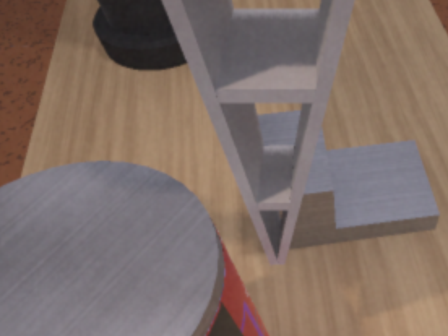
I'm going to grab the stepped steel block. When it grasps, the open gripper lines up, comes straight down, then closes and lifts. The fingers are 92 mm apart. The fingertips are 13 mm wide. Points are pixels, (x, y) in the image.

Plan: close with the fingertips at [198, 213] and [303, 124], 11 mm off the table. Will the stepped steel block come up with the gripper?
No
